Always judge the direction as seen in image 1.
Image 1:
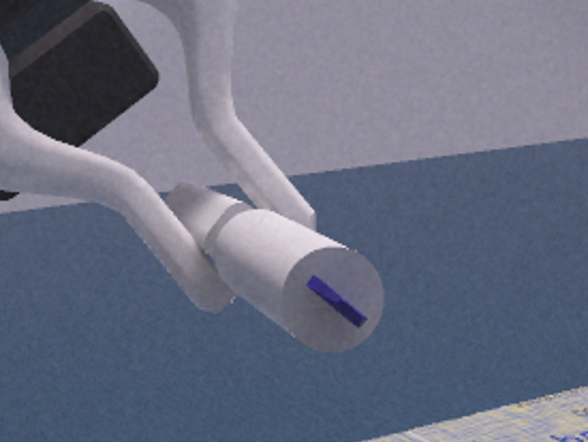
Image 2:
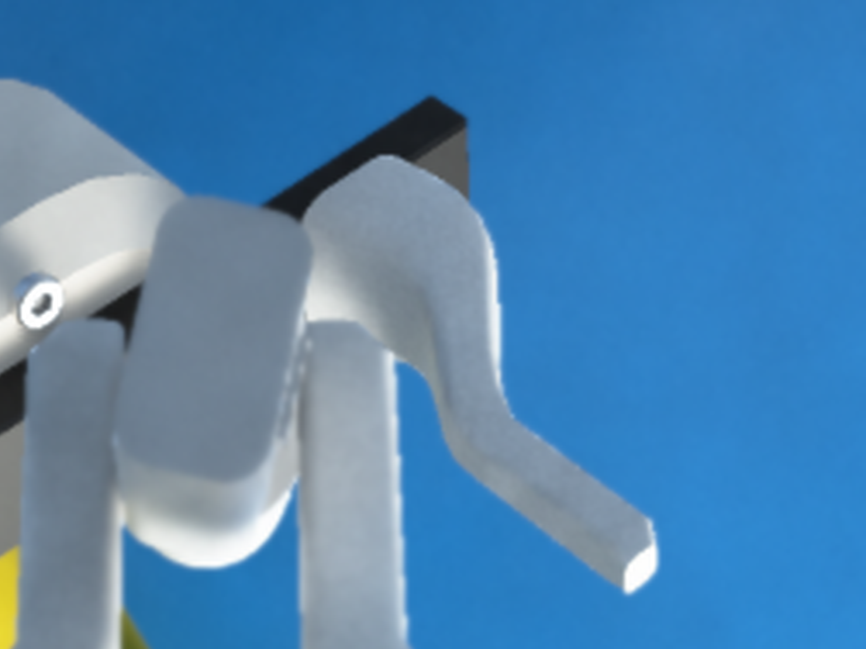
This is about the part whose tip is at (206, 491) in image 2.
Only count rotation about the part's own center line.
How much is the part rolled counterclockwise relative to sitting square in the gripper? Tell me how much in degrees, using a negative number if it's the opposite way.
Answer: +13
